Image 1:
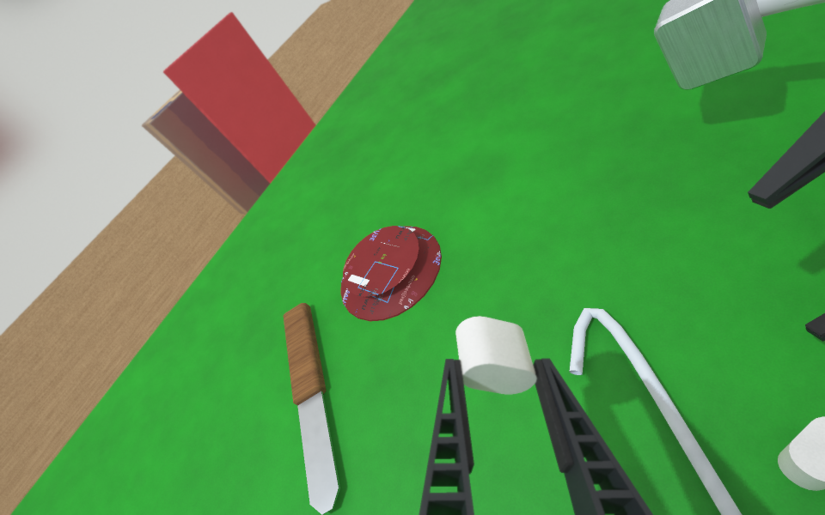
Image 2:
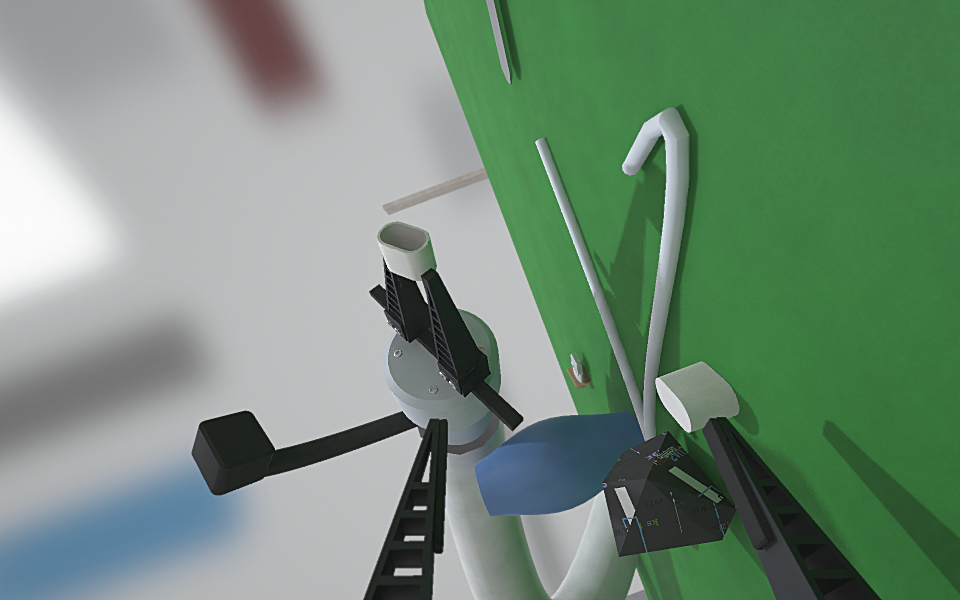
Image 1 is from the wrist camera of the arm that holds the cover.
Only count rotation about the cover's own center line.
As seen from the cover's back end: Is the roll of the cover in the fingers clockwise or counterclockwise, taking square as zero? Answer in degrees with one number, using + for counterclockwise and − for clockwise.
-18.6
